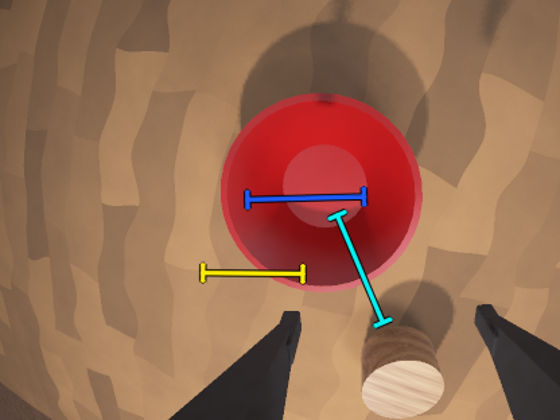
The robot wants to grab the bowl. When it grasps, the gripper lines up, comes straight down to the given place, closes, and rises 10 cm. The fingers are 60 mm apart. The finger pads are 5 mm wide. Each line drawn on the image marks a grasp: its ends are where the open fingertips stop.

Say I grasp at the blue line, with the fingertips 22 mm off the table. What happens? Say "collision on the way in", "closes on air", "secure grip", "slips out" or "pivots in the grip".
collision on the way in
